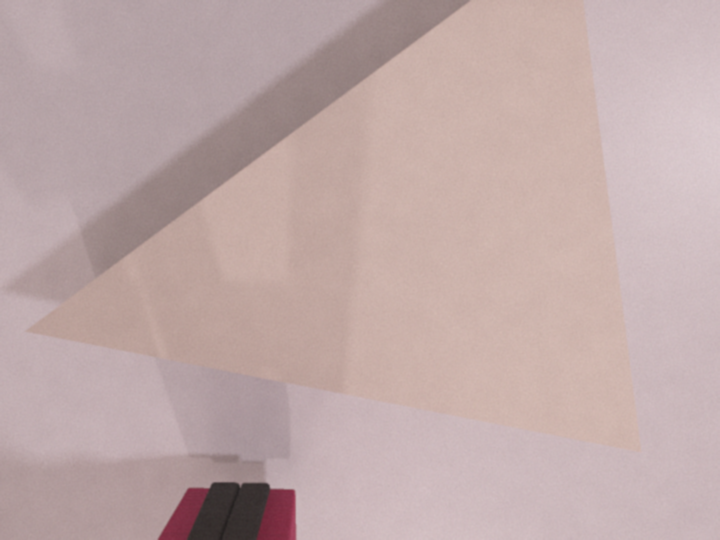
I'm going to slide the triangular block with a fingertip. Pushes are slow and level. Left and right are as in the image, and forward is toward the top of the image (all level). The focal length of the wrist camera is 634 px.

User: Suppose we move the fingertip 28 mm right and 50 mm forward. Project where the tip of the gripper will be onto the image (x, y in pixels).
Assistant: [390, 257]

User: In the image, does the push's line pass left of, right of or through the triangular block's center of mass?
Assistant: Through it

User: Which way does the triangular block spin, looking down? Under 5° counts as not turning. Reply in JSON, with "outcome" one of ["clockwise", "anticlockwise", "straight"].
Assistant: {"outcome": "straight"}
